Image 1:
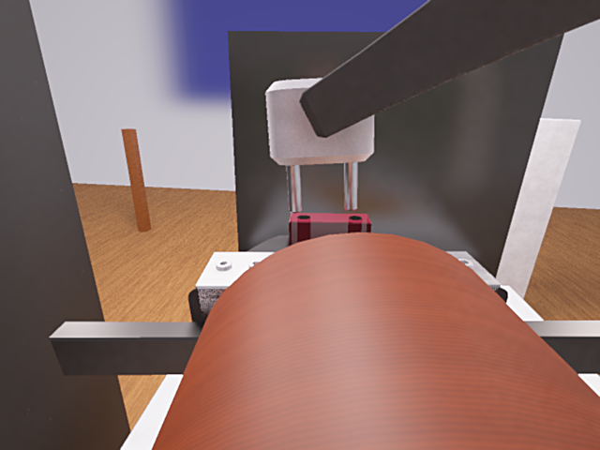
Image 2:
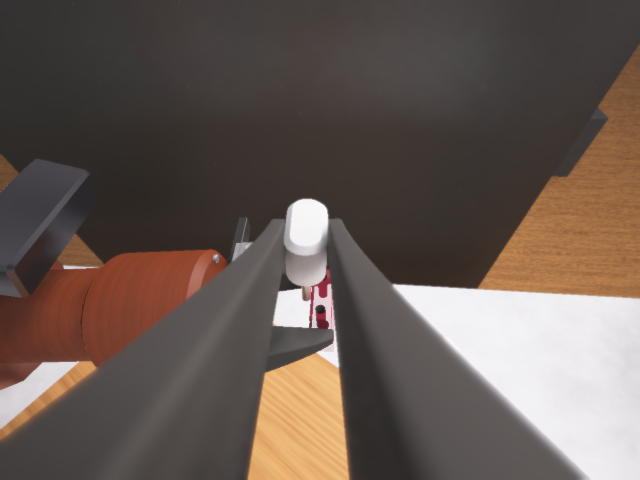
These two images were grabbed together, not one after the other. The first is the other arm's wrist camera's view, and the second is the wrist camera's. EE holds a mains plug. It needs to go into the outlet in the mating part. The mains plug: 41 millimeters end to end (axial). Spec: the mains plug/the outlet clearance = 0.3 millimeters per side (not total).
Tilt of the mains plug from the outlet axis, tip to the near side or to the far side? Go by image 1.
near side

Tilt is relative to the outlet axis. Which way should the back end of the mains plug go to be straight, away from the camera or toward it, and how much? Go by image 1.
Toward the camera, 3.4 degrees.

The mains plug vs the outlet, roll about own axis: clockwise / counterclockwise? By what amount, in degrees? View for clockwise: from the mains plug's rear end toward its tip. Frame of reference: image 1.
2.8° counterclockwise

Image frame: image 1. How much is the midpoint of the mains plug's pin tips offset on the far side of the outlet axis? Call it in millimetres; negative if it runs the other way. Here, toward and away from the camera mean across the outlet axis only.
-7.2

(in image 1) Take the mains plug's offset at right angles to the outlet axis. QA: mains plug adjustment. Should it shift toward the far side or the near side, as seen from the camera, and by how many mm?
Far side, 7.2 mm

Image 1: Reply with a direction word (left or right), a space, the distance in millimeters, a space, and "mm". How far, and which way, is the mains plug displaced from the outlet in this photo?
left 2.3 mm

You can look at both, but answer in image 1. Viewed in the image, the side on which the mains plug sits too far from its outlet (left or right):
Left

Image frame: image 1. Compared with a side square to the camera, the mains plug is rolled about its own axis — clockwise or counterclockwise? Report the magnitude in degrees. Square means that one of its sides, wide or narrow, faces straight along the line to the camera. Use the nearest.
2.8° counterclockwise
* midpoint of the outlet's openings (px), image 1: (329, 217)
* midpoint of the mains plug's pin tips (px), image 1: (323, 210)
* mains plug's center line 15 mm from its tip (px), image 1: (321, 166)
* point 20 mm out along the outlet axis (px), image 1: (331, 163)
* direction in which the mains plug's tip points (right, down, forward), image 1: [0.05, 0.95, 0.30]
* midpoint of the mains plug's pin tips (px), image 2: (306, 282)
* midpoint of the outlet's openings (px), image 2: (321, 292)
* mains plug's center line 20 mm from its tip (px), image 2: (306, 255)
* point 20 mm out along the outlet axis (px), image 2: (319, 268)
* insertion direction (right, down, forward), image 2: [0.04, 0.67, 0.74]
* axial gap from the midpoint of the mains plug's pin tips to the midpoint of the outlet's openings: 5.0 mm
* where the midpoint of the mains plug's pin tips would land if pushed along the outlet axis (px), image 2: (307, 287)
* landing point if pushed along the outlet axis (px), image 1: (322, 224)
